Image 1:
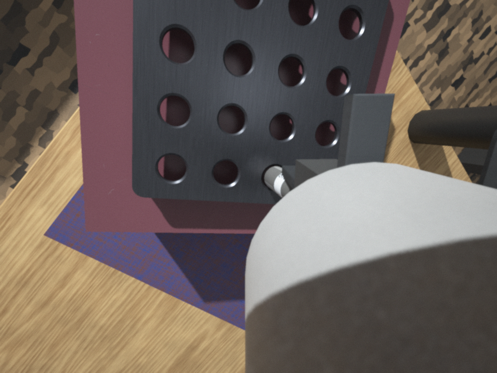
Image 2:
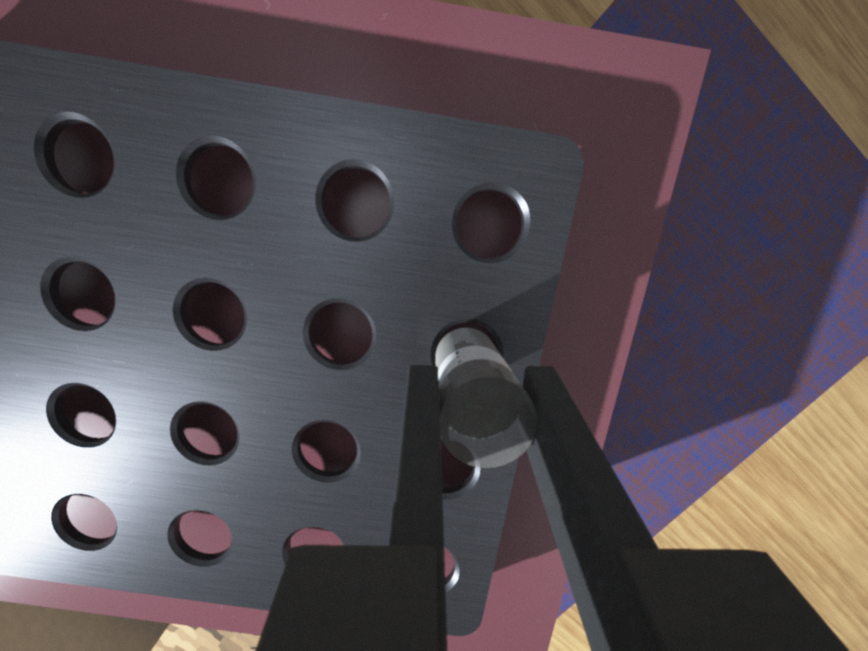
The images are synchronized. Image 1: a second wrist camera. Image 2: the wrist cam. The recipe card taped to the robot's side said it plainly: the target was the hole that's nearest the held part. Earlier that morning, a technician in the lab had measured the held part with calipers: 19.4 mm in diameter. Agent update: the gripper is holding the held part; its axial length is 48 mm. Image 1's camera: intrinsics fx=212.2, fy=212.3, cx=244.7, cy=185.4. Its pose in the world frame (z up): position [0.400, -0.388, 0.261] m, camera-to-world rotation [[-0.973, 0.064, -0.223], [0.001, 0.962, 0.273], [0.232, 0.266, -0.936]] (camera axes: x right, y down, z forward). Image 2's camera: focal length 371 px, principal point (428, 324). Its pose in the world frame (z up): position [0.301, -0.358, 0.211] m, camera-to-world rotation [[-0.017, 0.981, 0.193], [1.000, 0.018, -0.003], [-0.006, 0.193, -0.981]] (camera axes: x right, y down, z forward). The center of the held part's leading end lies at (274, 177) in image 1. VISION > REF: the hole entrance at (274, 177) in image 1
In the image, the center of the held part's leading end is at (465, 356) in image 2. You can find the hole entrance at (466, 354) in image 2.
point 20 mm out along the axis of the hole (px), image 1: (283, 183)
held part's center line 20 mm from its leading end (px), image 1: (284, 183)
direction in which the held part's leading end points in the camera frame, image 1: [-0.23, -0.27, 0.94]
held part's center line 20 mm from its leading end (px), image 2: (472, 376)
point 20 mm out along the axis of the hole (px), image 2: (473, 374)
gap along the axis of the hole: 1.2 mm
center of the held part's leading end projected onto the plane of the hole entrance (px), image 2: (465, 355)
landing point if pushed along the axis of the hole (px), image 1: (274, 176)

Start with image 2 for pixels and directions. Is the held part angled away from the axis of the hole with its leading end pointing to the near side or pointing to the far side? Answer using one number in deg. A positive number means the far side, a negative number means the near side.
0
